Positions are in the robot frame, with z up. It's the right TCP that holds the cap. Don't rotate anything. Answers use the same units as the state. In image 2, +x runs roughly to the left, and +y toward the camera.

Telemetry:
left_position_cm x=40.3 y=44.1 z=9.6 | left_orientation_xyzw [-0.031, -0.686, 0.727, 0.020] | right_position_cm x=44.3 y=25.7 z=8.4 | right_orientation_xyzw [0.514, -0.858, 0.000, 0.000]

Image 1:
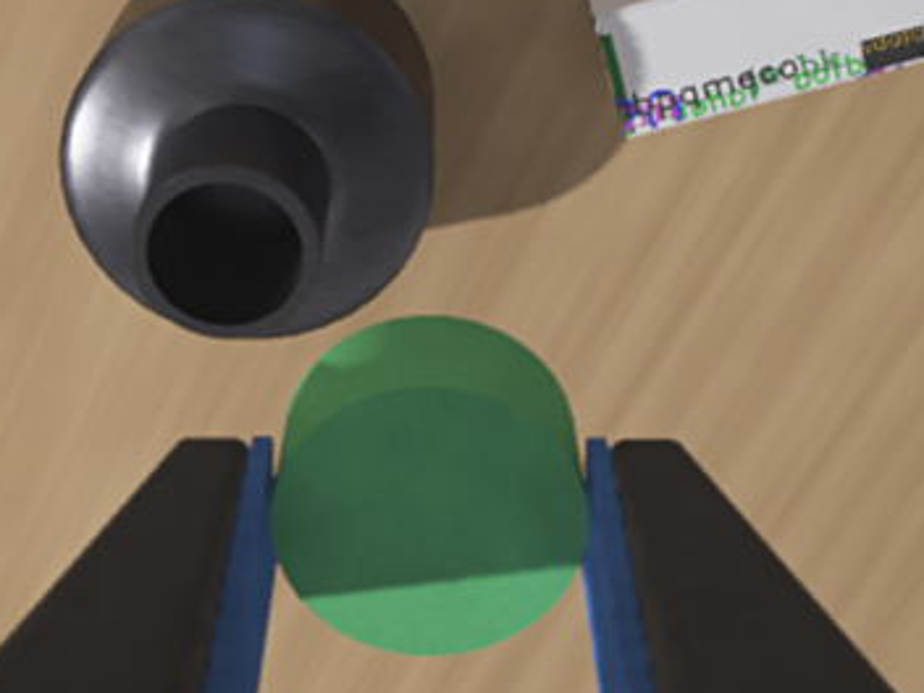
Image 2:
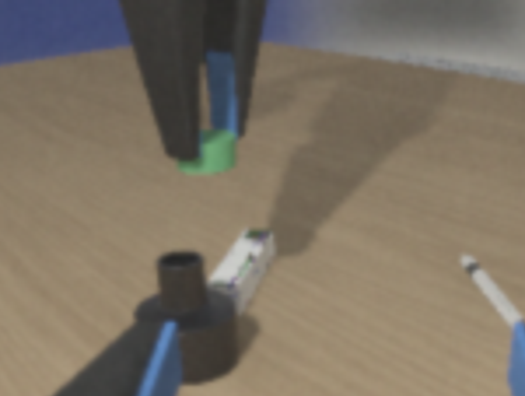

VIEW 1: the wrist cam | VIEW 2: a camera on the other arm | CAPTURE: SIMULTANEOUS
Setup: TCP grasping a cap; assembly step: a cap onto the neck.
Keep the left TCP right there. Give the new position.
x=40.3 y=44.1 z=9.6
